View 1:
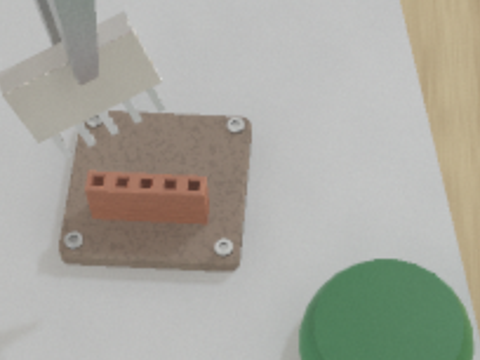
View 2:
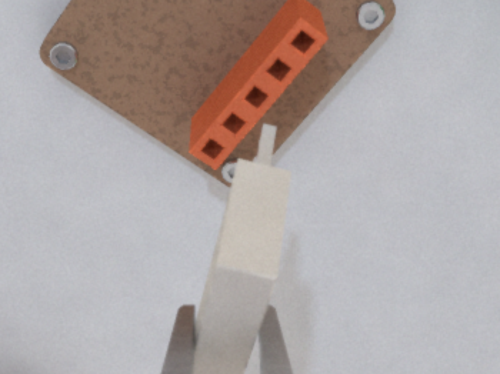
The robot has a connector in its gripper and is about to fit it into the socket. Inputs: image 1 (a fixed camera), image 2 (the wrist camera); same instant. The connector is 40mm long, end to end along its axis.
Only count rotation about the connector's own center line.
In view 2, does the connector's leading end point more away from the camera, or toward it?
Away

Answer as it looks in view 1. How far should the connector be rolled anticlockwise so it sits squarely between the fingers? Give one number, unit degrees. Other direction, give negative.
10.9
